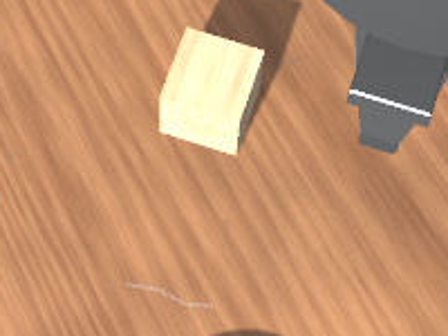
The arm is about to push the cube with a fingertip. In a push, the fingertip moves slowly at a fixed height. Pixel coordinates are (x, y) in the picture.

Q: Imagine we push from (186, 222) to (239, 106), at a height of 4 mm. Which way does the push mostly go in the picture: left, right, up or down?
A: up

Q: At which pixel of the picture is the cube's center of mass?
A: (211, 91)

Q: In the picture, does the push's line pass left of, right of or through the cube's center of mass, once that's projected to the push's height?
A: Right of it

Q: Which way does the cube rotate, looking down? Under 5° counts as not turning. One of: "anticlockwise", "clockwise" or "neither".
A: anticlockwise
